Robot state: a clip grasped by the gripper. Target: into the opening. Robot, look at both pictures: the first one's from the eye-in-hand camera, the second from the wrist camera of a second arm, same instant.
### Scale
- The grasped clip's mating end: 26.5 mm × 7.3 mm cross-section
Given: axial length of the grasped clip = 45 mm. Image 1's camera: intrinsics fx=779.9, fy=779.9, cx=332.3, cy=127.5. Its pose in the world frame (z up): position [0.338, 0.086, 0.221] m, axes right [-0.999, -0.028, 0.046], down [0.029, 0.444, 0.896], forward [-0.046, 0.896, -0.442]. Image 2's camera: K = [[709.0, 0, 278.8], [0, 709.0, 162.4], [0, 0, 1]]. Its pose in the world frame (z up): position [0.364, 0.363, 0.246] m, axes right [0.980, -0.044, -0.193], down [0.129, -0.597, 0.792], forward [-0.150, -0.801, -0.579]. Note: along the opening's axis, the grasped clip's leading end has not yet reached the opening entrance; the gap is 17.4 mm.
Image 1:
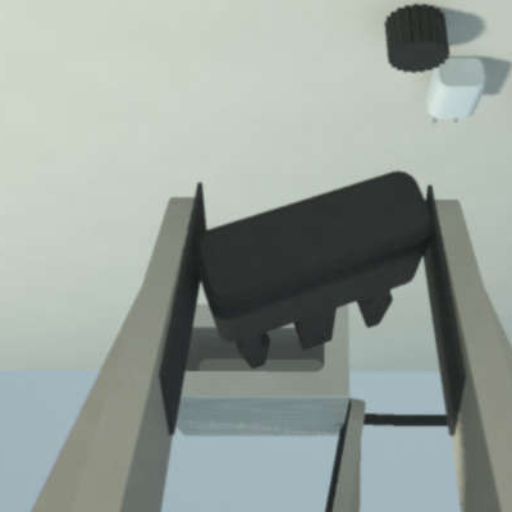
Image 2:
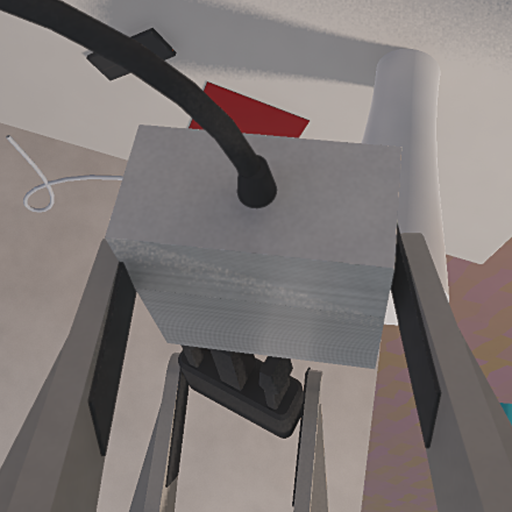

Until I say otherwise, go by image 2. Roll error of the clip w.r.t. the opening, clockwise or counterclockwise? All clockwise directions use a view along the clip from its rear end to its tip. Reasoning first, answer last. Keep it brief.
Across its tip, its midline runs from (219, 350) to (237, 320)
Matched to the opening, that would run from (225, 352) to (231, 318)
So it's rolled about 20° counterclockwise
Answer: Counterclockwise

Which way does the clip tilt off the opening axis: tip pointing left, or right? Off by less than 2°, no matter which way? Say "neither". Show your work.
Tip at (228, 335)
30 mm back along its center line: (240, 378)
If it were straight, that would be at (243, 376)
The difference has a component of 2.8 px left
At about 4.16 px/mm, that's 2.8 / 4.16 = 0.7 mm
Its rear end leans asin(0.7 / 30) = 1° that way, so its tip points right
Answer: neither

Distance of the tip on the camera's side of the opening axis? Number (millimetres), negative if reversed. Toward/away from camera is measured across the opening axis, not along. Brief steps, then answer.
Image 2: tip at (228, 335), opening at (276, 308)
Image 1: tip at (310, 326), opening at (253, 349)
Let g be the gap along the axis, d the offset away from image 2's camera, and s the offset to the right in image 2
s ≈ -10.4 mm
In image 2 it looks 3.6 mm out along the axis: 0.36 g - 0.93 d - 0.1 s = 3.6
In image 1 it looks 1.1 mm out along the axis: 0.26 g + 0.74 d + 0.62 s = 1.1
Solving: g = 17.5 mm, d = 4.0 mm
Answer: -4.0

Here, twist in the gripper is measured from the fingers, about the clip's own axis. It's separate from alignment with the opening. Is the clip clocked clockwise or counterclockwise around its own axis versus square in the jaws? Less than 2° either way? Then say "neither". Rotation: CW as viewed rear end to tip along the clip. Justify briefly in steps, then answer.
Across its tip, its midline runs from (219, 350) to (237, 320)
Square in the fingers, that would run from (225, 352) to (231, 318)
So it's rolled about 20° counterclockwise
Answer: Counterclockwise

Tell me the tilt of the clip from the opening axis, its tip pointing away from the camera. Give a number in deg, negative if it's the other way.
1

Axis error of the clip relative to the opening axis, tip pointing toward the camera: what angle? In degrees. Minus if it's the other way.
-1
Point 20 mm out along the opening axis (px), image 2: (282, 343)
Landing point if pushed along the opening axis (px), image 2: (217, 304)
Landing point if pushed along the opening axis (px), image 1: (310, 352)
